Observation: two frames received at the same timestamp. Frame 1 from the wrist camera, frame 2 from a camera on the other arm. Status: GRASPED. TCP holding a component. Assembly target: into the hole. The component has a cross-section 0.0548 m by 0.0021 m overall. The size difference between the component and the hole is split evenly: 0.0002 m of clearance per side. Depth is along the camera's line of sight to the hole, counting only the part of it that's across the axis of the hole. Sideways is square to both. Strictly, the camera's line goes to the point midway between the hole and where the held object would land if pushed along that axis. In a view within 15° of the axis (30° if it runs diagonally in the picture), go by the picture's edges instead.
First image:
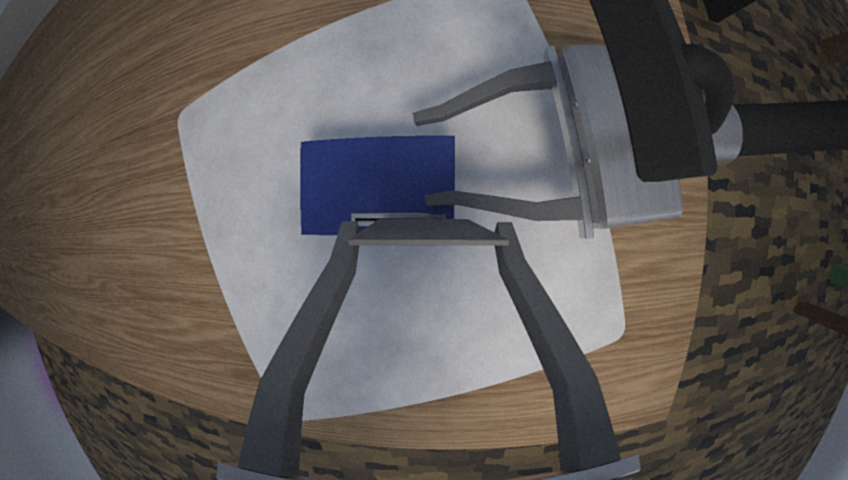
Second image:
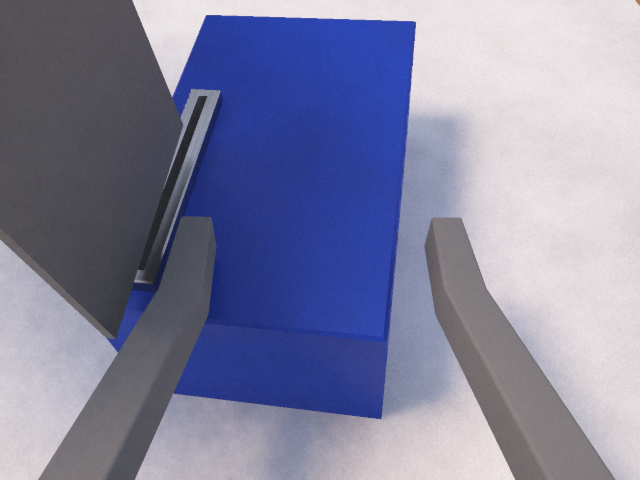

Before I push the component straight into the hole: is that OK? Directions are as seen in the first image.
No. Swing the component's back end 6° left, pivoting on its tip. Shift the component 17 mm left. Then push it straight in.
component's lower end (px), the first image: [423, 220]
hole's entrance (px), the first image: [397, 219]
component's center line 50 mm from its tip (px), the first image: [426, 229]
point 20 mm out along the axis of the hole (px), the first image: [391, 222]
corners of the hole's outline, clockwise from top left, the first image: [355, 217], [440, 218], [440, 222], [355, 221]
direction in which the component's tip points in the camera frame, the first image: [-0.02, -0.14, 0.99]
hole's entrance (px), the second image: [174, 173]
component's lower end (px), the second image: [148, 221]
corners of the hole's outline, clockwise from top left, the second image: [198, 95], [207, 96], [144, 270], [133, 269]
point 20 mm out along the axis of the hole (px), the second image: [149, 111]
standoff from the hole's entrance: 4 mm
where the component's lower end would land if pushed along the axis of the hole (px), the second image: [153, 231]
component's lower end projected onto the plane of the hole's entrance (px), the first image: [424, 219]

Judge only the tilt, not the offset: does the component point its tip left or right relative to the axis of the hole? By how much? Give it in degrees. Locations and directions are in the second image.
right, 3°

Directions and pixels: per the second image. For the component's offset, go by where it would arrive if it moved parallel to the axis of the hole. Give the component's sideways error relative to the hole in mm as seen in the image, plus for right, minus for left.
-10 mm
